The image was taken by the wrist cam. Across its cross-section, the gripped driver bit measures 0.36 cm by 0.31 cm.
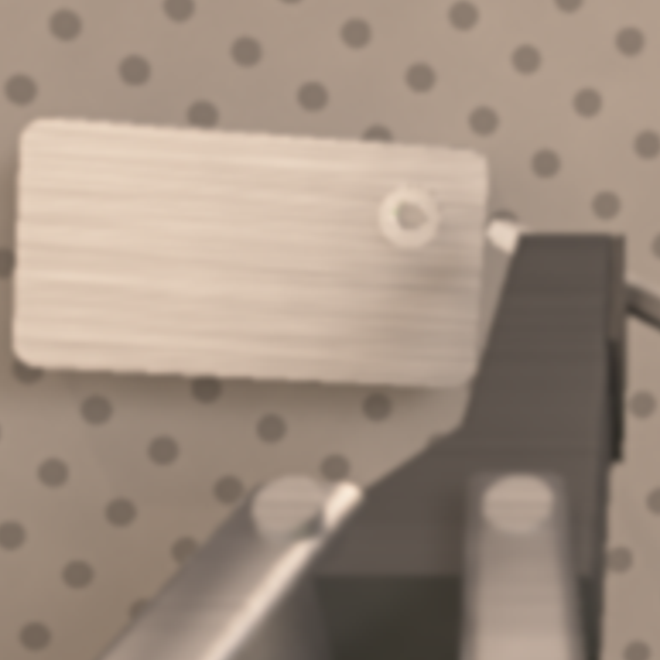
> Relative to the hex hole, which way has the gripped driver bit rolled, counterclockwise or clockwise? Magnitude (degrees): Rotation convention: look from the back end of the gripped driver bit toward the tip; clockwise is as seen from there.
Can't tell exactly from this view: somewhere between 20° clockwise and 10° counterclockwise. A closer look or another angle would help.
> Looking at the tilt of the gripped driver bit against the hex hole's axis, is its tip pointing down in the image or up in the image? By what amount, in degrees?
1° up
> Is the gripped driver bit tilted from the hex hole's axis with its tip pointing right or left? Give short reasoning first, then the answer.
Tip at (500, 231)
50 mm back along its center line: (626, 292)
If it were straight, that would be at (504, 289)
The difference has a component of 122.9 px right
At about 10.7 px/mm, that's 122.9 / 10.7 = 11.5 mm
Its back end leans asin(11.5 / 50) = 13° that way, so its tip points left
Final answer: left
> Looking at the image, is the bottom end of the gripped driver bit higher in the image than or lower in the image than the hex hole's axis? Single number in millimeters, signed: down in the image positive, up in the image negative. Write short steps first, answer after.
Tip at (500, 231), hex hole at (409, 216)
Gap along the axis ≈ 7.8 mm
Pushed straight in, it lands at (499, 225)
Its miss has a component of 9.8 px down in the image
Scale that way ≈ 7.27 px/mm
Offset = 9.8 / 7.27 = 1.3 mm
Final answer: 1.3
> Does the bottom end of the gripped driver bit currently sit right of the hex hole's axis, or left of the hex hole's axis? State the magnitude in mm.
12.1 mm right
